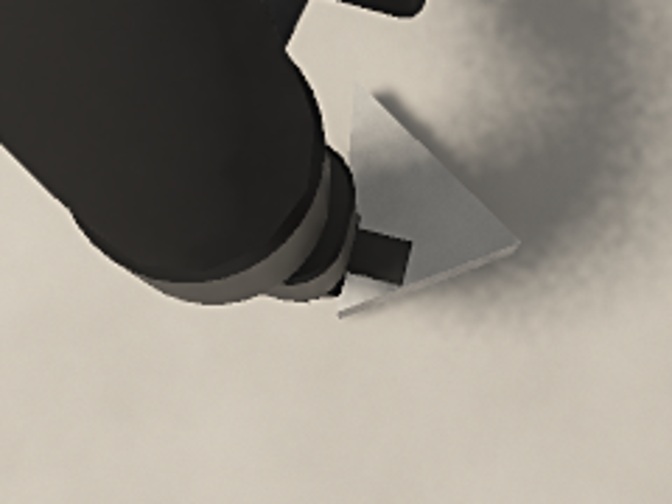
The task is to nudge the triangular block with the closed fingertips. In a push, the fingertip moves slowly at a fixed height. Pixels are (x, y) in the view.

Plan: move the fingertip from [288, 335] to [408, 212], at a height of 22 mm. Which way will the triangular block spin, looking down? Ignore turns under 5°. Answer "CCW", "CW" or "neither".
CCW
